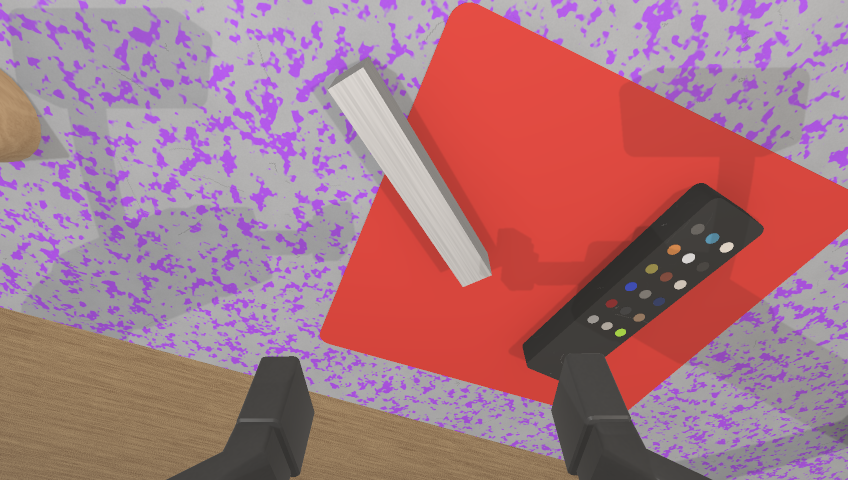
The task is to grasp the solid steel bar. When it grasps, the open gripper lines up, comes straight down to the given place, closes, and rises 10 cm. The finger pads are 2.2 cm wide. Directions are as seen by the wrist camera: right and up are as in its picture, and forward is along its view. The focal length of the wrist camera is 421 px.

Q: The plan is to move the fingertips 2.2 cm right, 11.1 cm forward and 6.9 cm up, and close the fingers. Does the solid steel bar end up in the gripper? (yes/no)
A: no
